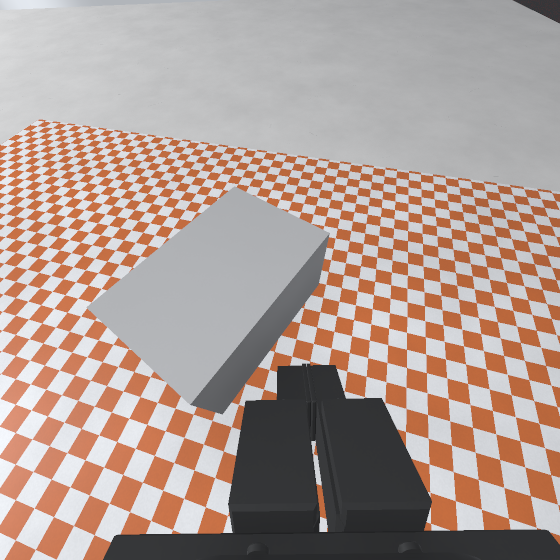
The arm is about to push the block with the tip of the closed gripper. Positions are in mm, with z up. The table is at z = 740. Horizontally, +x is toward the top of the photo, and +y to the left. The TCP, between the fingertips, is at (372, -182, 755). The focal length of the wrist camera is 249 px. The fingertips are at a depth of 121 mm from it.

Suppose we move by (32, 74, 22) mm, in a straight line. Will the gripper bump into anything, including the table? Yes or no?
Yes

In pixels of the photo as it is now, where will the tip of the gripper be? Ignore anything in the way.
(152, 304)

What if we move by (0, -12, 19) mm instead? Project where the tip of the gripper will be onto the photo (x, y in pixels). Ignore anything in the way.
(338, 372)
